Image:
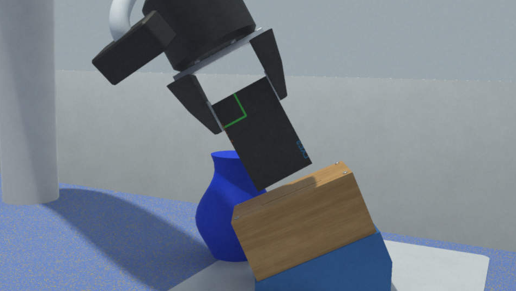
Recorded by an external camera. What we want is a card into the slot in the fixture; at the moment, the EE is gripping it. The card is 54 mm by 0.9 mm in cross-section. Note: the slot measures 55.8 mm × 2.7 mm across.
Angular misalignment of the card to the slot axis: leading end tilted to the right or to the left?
right

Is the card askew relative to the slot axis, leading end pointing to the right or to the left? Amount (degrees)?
5° right

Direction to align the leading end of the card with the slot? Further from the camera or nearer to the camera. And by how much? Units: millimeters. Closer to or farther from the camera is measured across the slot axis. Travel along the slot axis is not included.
Can't tell exactly from this view: probably between 11.0 mm nearer and 6.0 mm further. I'd look again from closer, or from another side.

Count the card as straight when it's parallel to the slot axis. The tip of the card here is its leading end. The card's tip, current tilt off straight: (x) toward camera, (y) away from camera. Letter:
x

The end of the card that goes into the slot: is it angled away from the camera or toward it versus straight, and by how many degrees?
Toward the camera, 3°
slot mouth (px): (291, 192)
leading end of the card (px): (285, 177)
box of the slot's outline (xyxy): [261, 179, 321, 205]
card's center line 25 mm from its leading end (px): (271, 152)
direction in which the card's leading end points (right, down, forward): [0.47, 0.88, 0.09]
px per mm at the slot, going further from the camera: 0.3
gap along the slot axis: 12.8 mm
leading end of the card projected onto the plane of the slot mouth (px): (290, 190)
